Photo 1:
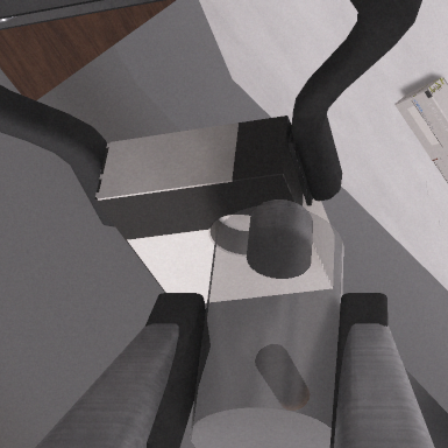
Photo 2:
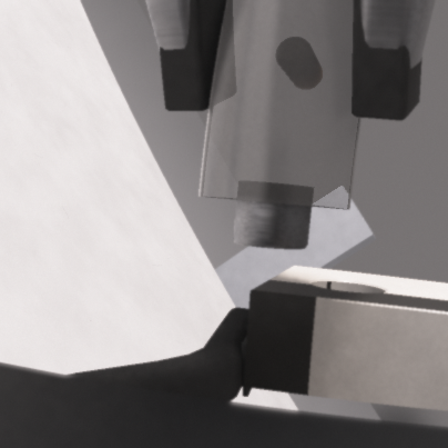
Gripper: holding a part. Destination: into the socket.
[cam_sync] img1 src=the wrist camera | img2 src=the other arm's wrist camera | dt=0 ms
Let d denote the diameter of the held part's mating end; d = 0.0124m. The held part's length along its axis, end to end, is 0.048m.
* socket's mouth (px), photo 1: (243, 236)
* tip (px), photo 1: (282, 219)
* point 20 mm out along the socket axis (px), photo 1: (234, 313)
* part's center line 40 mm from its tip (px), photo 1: (268, 398)
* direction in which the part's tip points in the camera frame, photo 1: [0.00, -0.86, 0.51]
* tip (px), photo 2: (270, 245)
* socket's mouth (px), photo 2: (348, 285)
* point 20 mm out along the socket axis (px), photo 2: (361, 177)
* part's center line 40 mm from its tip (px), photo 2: (301, 9)
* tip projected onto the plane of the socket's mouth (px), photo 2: (266, 286)
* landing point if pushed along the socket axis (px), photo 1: (284, 192)
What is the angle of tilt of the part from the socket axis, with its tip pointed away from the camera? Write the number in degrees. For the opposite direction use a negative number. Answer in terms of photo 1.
0.7
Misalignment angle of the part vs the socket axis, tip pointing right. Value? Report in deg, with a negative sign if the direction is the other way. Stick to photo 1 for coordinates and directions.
0.1
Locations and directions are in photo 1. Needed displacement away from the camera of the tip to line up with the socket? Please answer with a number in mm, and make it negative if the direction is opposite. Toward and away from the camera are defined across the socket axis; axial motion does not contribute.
15.8
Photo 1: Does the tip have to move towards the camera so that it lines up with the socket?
no
